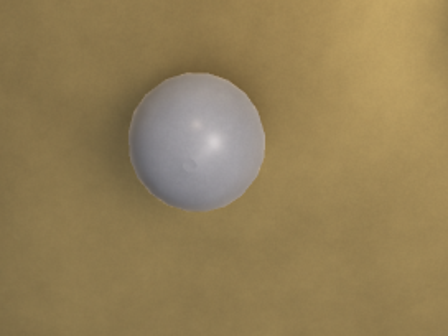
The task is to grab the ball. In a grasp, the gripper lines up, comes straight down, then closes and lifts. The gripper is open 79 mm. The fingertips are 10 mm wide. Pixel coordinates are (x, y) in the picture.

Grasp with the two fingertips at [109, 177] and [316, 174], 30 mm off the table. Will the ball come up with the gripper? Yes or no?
Yes
